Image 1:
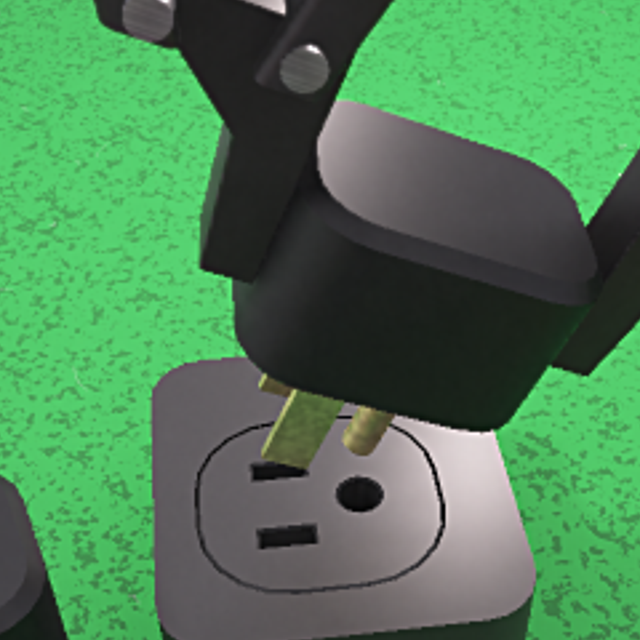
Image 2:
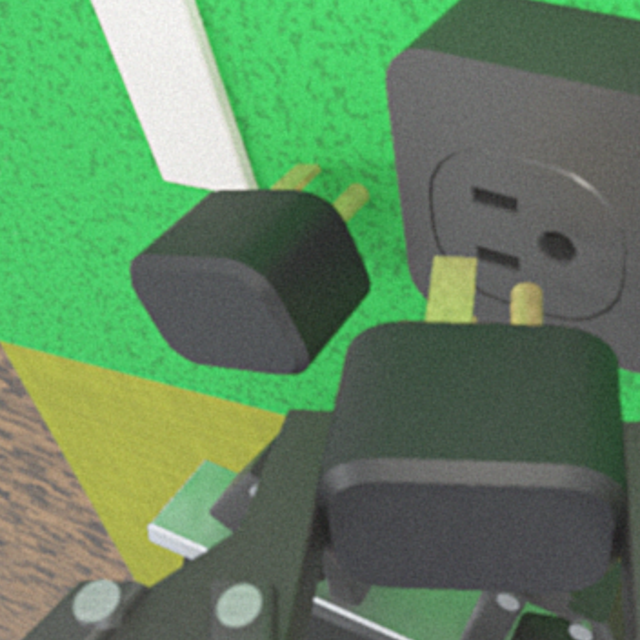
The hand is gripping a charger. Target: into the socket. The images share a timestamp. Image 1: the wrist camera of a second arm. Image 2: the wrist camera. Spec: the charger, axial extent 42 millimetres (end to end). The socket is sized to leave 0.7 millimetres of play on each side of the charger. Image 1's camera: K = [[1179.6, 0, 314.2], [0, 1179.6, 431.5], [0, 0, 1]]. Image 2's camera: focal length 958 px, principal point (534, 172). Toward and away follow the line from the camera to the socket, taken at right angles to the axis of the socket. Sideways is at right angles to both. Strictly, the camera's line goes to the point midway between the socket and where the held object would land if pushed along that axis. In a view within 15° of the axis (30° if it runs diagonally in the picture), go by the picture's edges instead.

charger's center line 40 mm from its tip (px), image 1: (448, 202)
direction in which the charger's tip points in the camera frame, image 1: [-0.37, 0.66, 0.66]
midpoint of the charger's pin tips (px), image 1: (317, 435)
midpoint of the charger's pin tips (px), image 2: (489, 290)
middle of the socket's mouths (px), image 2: (524, 238)
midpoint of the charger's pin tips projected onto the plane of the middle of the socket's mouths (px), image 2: (524, 239)
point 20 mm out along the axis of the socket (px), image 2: (468, 318)
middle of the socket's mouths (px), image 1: (318, 498)
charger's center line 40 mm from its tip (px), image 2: (472, 525)
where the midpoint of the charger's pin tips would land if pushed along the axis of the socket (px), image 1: (319, 499)
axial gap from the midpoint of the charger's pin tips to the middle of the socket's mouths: 13.1 mm
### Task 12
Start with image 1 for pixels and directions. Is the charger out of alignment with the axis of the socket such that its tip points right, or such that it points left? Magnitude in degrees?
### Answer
left, 23.3°
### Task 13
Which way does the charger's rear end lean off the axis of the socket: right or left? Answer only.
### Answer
right
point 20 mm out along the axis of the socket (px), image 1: (314, 397)
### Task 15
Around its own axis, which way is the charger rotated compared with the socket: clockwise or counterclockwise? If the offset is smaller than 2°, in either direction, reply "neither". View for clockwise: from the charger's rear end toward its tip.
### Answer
clockwise
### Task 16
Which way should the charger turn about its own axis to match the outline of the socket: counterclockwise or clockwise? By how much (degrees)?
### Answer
counterclockwise, 3.4°
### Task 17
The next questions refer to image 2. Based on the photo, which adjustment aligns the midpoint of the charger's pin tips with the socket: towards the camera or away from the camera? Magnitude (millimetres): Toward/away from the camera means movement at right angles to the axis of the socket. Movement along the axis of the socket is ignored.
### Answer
towards, 0.1 mm
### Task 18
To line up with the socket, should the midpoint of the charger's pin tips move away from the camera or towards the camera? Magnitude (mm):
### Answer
towards, 0.1 mm
